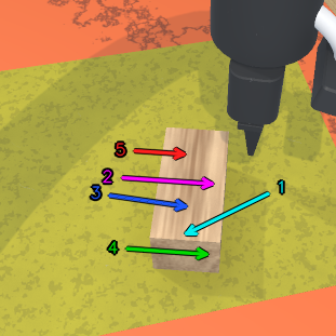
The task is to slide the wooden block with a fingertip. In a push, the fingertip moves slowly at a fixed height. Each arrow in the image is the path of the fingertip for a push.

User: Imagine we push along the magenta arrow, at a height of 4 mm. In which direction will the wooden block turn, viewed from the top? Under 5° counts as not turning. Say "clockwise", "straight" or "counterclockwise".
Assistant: clockwise
